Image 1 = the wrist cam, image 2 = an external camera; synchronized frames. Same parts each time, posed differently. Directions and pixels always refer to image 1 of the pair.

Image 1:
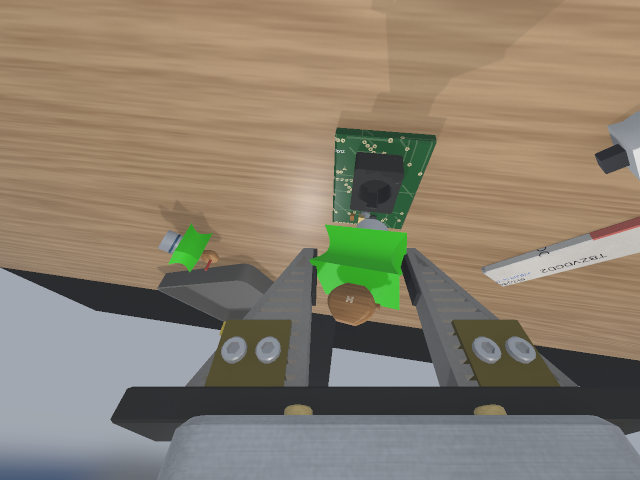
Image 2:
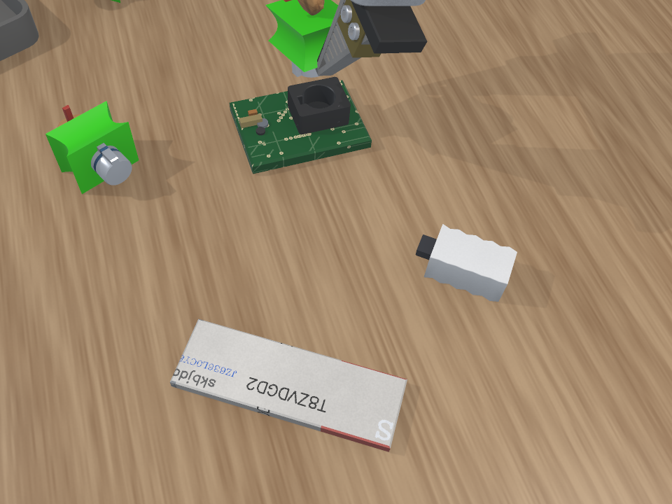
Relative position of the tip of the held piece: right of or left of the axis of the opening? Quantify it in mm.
0 mm
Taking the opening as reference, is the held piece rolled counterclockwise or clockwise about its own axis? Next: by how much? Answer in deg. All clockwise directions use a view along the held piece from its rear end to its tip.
14 deg counterclockwise
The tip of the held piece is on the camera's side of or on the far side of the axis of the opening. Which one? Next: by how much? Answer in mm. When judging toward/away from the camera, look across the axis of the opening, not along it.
4 mm to the far side
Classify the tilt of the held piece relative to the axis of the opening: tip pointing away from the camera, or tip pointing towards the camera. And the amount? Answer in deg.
2 deg away
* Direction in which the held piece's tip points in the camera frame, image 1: [0.33, -0.76, 0.56]

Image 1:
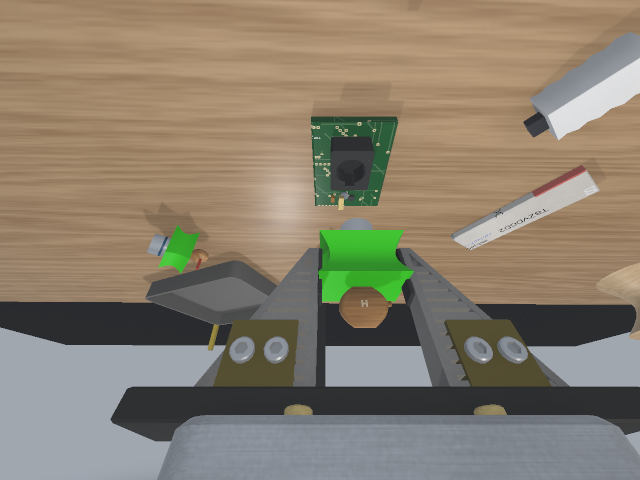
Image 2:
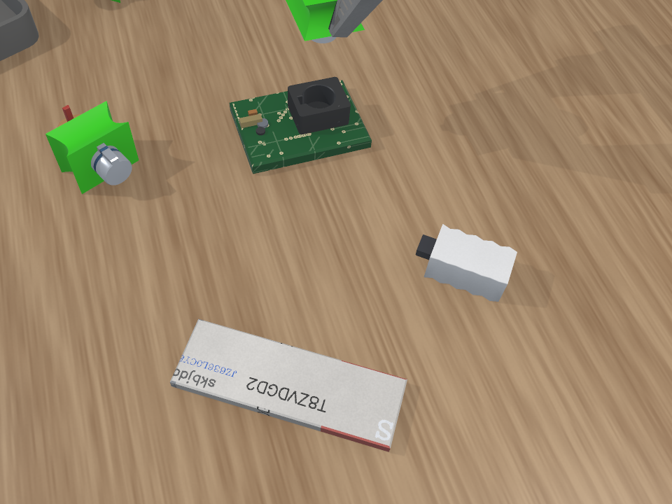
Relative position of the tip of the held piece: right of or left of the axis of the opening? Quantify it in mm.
0 mm
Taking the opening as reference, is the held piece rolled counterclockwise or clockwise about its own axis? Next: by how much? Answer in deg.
0 deg
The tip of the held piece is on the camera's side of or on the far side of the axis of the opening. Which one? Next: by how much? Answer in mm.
0 mm
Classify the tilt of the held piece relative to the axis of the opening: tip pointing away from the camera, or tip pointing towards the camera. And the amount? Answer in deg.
0 deg
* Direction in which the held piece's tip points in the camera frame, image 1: [0.00, -0.81, 0.59]

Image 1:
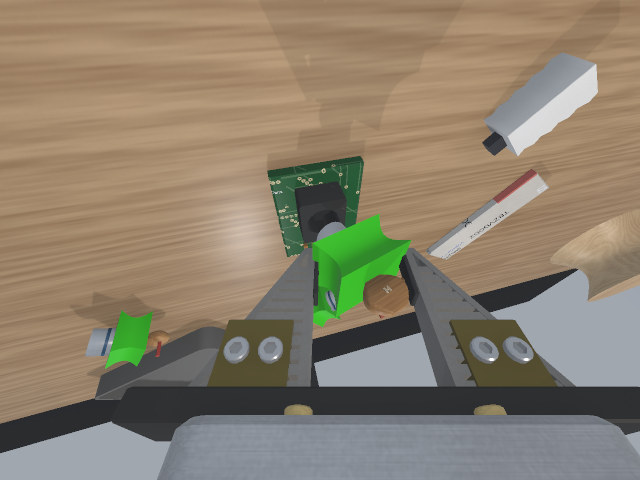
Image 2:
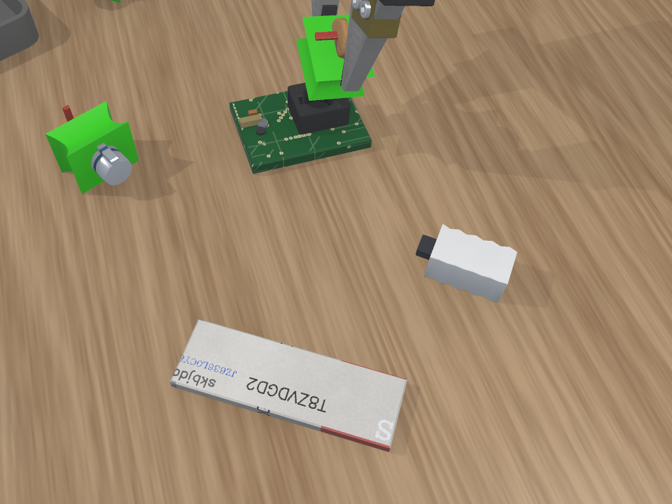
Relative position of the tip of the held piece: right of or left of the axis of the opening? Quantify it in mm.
1 mm right
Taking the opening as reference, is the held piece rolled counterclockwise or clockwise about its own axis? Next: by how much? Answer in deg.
5 deg clockwise
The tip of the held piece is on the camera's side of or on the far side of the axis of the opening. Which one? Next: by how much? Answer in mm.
3 mm to the camera's side
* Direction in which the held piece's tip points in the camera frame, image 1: [-0.55, -0.61, 0.57]
